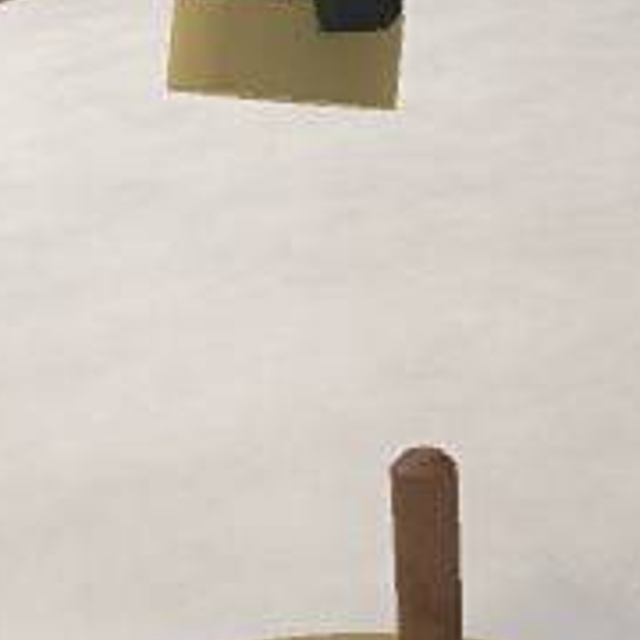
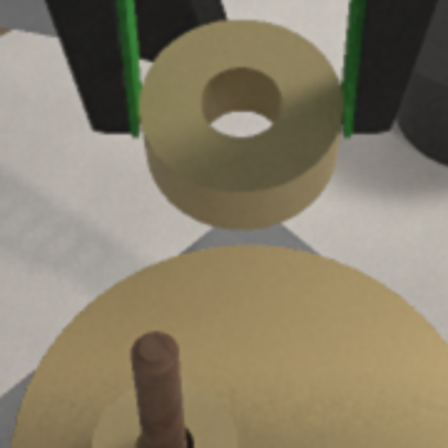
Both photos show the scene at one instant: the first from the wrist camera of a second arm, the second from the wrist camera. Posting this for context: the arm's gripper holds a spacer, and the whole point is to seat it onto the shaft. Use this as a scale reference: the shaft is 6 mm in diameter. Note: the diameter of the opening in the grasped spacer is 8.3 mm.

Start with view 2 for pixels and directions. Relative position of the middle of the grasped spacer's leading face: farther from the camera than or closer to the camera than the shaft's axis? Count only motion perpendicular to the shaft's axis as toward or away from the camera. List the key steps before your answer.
View 2: leading end at [241, 144], shaft at [154, 347]
View 1: leading end at [280, 100], shaft at [422, 452]
Let g be the gap along the axis, d the offset away from view 2's camera, and s the offset to the right in view 2
s ≈ 11.3 mm
In view 2 it looks 19.8 mm out along the axis: 0.5 g + 0.86 d - 0.07 s = 19.8
In view 1 it looks 31.7 mm out along the axis: 0.96 g - 0.16 d + 0.23 s = 31.7
Solving: g = 31.3 mm, d = 5.8 mm
Final answer: farther
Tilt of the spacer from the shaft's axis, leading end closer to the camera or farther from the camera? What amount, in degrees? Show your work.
If it were straight, the spacer would be seen about 40° from end-on
It's seen about 30° from end-on
Its tail end leans 40 - 30 = 10° closer to the camera, so its leading end points farther from the camera
Final answer: farther, 10°
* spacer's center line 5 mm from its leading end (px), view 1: [285, 44]
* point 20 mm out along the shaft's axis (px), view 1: [412, 227]
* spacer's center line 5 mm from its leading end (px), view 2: [241, 119]
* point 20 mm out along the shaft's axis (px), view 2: [144, 254]
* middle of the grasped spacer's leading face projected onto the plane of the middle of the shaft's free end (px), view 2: [241, 302]
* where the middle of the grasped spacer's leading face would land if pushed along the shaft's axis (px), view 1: [303, 439]
